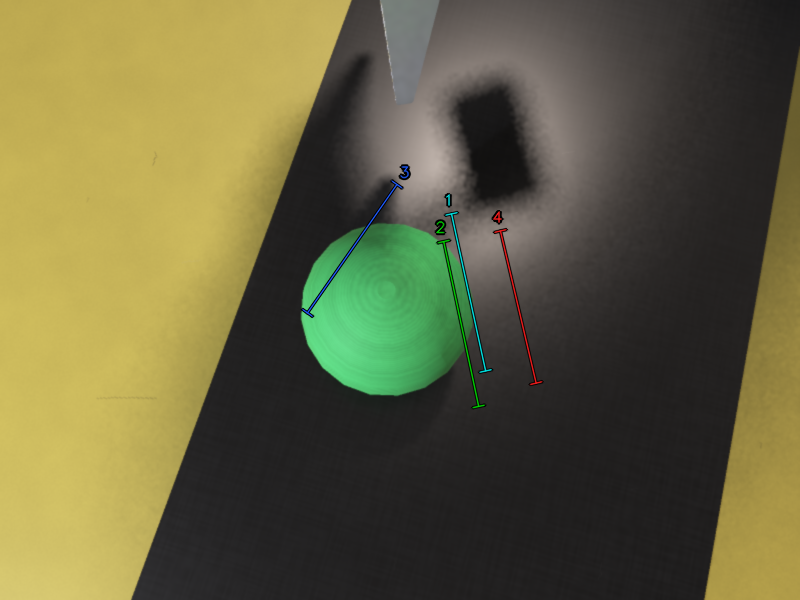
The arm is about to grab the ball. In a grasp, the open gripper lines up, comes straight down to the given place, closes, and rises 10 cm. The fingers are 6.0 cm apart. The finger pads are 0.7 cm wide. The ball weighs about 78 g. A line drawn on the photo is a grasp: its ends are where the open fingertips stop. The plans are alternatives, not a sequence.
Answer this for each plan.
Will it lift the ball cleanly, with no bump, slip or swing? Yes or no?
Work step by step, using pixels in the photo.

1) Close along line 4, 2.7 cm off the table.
Open fingertips: (500, 231) and (536, 383)
Way in: clear.
Between the pads: nothing. They close 1.4 cm to the side of it.
Answer: No

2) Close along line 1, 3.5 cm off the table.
Open fingertips: (451, 213) and (485, 370)
Way in: clear.
The fingers overlap it by 1.2 cm from their tips.
They meet a corner or a slope.
That's too steep for friction to hold.
Answer: No
